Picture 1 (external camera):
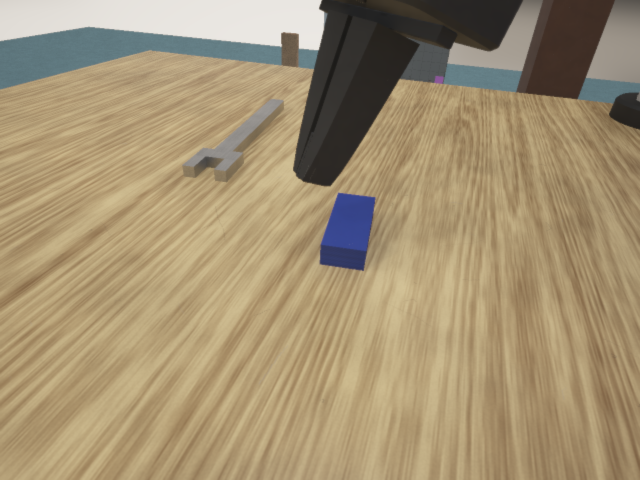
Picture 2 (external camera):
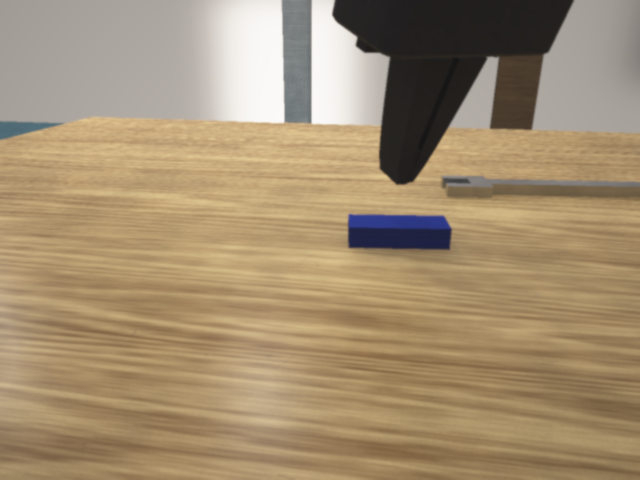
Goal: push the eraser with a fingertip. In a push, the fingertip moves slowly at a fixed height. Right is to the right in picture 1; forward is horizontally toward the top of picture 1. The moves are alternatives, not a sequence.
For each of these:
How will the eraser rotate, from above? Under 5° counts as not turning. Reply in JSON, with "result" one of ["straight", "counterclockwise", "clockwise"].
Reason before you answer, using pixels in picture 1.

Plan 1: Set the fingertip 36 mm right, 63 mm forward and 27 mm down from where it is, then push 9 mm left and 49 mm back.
Center of mass: [349, 228]
Path: [362, 177] to [353, 212]
The line of the push goes through the center of mass.
That leaves almost no lever to turn it.
Answer: {"result": "straight"}

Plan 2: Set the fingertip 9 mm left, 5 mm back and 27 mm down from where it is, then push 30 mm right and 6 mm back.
Center of mass: [349, 228]
Path: [293, 227] to [347, 235]
Looking along the push, its line passes 7 mm right of the center of mass.
Pushing on the right turns it counterclockwise.
Answer: {"result": "counterclockwise"}

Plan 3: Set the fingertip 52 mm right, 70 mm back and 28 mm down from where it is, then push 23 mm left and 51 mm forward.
Center of mass: [349, 228]
Path: [424, 314] to [363, 246]
The line of the push goes through the center of mass.
The fingertip meets that side 55° from head-on, so it slides along it, and the force ends up left of the center of mass.
That turns it clockwise.
Answer: {"result": "clockwise"}

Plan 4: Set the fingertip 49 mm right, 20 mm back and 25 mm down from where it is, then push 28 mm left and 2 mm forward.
Center of mass: [349, 228]
Path: [401, 242] to [347, 238]
Looking along the push, its line passes 14 mm left of the center of mass.
Pushing on the left turns it clockwise.
Answer: {"result": "clockwise"}

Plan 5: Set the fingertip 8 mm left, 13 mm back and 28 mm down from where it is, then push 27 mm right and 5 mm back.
Center of mass: [349, 228]
Path: [295, 236] to [344, 243]
Looking along the push, its line passes 15 mm right of the center of mass.
Pushing on the right turns it counterclockwise.
Answer: {"result": "counterclockwise"}

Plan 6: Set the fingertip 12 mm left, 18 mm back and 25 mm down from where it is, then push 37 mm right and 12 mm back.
Center of mass: [349, 228]
Path: [285, 236] to [357, 251]
Looking along the push, its line passes 24 mm right of the center of mass.
Pushing on the right turns it counterclockwise.
Answer: {"result": "counterclockwise"}
